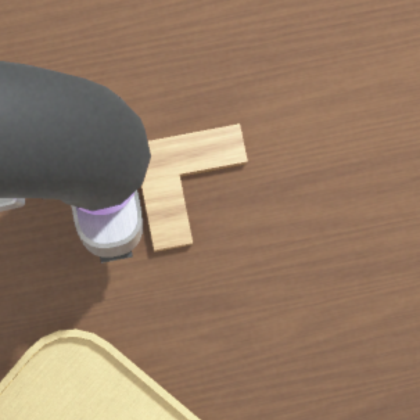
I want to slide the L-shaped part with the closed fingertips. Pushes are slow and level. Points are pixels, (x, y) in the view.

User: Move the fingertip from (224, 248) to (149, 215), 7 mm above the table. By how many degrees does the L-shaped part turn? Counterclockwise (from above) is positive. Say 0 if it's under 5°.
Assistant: -36
